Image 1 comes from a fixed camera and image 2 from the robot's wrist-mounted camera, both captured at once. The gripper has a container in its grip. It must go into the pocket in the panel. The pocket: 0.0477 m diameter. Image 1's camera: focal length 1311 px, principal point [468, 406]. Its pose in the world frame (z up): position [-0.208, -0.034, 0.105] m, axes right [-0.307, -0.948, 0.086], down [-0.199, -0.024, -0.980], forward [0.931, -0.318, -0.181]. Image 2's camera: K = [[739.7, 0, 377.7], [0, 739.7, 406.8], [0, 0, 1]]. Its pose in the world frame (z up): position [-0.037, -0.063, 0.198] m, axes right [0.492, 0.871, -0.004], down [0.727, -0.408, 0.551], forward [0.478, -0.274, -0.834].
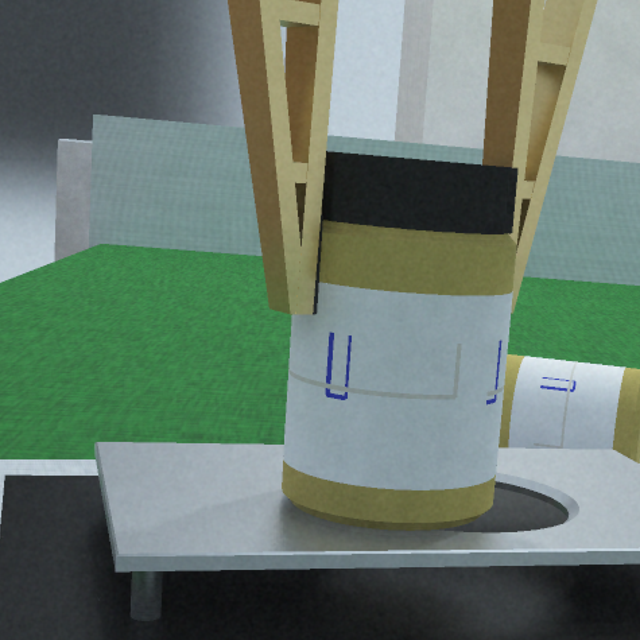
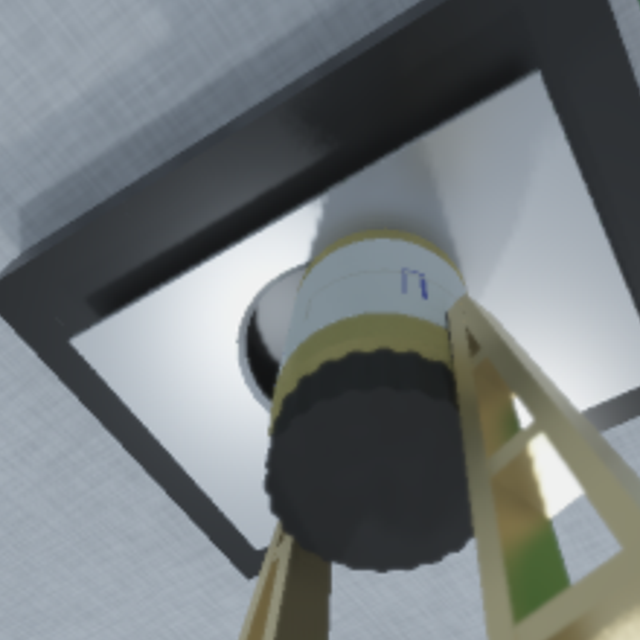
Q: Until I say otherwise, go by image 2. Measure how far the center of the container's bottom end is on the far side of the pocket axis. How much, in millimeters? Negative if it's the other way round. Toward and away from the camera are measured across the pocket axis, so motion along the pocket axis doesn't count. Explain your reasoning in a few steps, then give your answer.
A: Image 2: leading end at [382, 309], pocket at [341, 356]
Image 1: leading end at [387, 503], pocket at [452, 495]
Let g be the gap along the axis, d the offset away from image 2's camera, and s the offset to the right in image 2
s ≈ 9.4 mm
In image 2 it looks -12.0 mm out along the axis: 0.5 g + 0.87 d - 0.05 s = -12.0
In image 1 it looks -2.5 mm out along the axis: 0.97 g + 0.24 d + 0.06 s = -2.5
Solving: g = 0.1 mm, d = -13.3 mm
Final answer: -13.3
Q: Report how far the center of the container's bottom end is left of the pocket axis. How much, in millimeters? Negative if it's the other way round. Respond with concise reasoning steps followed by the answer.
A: Leading end at [382, 309], pocket at [341, 356]
Gap along the axis ≈ 0.1 mm
Pushed straight in, it lands at [382, 309]
Its miss has a component of 39.0 px right
Scale that way ≈ 4.13 px/mm
Offset = 39.0 / 4.13 = 9.4 mm
Final answer: -9.4
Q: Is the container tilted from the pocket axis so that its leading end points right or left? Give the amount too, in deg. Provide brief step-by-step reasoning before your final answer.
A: Leading end at [382, 309]
50 mm back along its center line: [382, 431]
If it were straight, that would be at [382, 431]
The difference has a component of 0.0 px right
At about 5.53 px/mm, that's 0.0 / 5.53 = 0.0 mm
Its rear end leans asin(0.0 / 50) = 0° that way
Final answer: 0°
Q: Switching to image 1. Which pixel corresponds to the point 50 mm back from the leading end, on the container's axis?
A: [407, 245]
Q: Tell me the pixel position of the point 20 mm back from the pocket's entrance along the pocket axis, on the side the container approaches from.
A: [460, 398]
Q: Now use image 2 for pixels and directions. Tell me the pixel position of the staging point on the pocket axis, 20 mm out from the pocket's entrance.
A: [337, 400]
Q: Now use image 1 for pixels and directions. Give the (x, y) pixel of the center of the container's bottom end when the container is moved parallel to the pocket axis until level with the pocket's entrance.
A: [387, 504]
